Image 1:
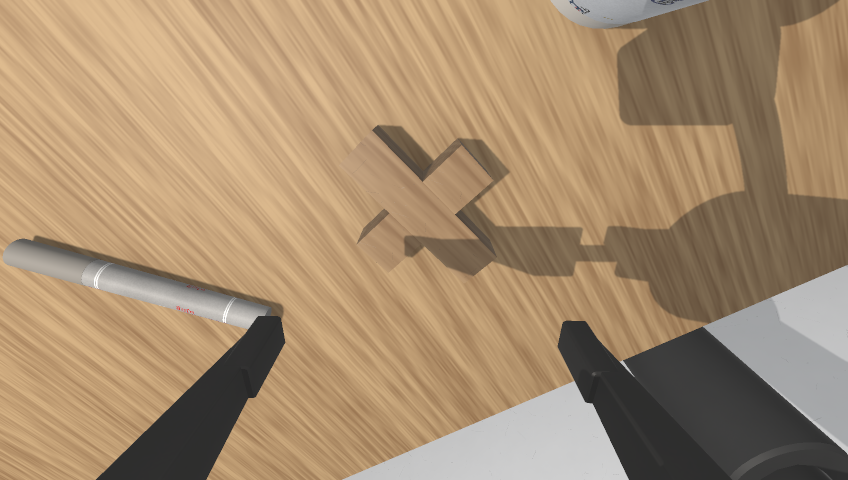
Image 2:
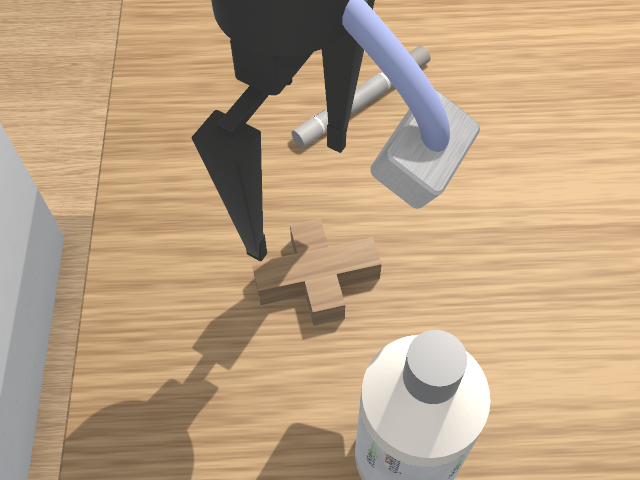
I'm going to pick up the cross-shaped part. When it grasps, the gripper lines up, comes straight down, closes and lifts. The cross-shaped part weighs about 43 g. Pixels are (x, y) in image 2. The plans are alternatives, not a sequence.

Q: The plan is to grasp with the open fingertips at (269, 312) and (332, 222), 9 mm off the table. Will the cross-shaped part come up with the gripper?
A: Yes.

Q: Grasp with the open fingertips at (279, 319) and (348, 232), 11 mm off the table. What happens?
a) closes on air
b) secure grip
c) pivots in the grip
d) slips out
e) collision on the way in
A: b

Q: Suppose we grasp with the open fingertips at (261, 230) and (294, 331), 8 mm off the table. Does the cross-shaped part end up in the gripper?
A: Yes

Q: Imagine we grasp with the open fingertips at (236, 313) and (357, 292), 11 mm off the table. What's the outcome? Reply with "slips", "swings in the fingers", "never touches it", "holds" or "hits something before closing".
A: holds

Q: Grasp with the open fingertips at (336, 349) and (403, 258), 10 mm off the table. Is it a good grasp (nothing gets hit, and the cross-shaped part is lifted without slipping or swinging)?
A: No.

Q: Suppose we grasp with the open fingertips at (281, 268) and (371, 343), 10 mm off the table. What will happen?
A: A finger hits the cross-shaped part on the way in.

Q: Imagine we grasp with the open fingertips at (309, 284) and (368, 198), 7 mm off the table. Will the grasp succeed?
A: No

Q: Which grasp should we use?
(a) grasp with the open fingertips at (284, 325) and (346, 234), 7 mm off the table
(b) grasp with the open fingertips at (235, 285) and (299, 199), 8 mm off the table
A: (a)
